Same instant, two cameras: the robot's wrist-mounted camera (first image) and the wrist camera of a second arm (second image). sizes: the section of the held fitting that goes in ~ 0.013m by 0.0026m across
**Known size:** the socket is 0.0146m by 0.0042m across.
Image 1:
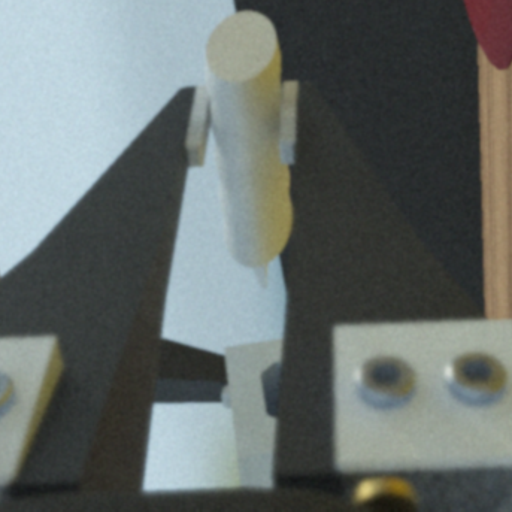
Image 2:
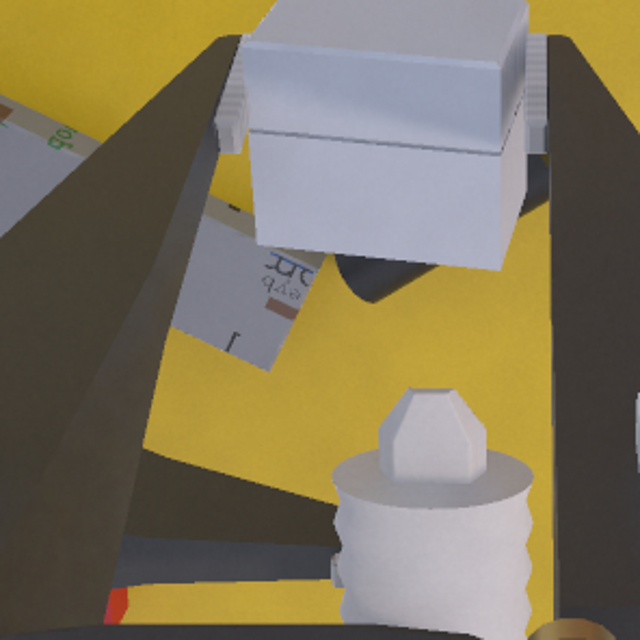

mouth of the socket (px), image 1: [274, 392]
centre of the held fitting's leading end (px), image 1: [263, 279]
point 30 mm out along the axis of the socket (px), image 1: [262, 262]
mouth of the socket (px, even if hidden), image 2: [395, 217]
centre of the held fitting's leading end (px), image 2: [430, 391]
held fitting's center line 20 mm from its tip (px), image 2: [433, 521]
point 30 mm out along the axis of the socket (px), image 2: [402, 431]
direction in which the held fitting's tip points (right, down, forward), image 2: [0.01, -0.90, -0.44]
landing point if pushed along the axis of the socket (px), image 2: [427, 220]
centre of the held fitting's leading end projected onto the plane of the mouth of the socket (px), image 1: [272, 377]

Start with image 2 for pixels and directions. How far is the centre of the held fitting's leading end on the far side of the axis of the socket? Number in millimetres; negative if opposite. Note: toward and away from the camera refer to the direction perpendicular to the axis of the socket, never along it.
-0.8

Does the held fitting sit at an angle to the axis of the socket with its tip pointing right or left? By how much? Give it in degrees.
0°

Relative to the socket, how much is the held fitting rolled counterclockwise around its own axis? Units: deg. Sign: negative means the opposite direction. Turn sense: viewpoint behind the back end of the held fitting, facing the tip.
-9

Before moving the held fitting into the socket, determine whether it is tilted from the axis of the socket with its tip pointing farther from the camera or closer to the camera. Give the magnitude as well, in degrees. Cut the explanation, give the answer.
0°

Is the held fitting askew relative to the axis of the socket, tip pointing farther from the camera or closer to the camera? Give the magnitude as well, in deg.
0°

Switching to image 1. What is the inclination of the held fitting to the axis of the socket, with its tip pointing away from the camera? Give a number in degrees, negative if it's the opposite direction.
0
